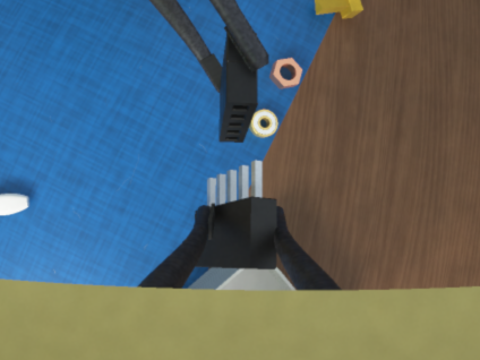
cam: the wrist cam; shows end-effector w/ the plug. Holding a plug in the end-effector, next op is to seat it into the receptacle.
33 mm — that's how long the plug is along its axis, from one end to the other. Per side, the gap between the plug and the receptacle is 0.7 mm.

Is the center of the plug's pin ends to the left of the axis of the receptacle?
Yes

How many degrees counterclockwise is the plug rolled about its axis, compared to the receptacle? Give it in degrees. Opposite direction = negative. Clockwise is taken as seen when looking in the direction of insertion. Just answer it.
-24

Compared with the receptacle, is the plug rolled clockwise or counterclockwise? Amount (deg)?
Clockwise, 24 degrees

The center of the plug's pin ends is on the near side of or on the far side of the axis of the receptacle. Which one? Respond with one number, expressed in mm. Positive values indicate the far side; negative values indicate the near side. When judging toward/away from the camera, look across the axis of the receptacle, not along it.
+7.9

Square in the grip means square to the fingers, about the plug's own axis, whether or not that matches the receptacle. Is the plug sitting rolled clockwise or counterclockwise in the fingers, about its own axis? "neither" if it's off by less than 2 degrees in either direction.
Clockwise

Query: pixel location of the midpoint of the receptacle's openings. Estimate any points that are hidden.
(235, 125)

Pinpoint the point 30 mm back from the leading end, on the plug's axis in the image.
(230, 259)

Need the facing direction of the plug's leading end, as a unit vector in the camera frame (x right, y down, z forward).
[0.02, -0.99, 0.10]

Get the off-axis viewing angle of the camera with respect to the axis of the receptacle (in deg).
72 degrees

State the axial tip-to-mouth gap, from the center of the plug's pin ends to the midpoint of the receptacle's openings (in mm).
13.7 mm

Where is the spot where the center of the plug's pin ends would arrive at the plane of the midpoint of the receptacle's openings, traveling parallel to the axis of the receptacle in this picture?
(232, 132)

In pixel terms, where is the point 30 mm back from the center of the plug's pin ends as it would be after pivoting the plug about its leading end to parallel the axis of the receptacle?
(230, 259)

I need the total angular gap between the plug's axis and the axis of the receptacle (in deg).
0 degrees
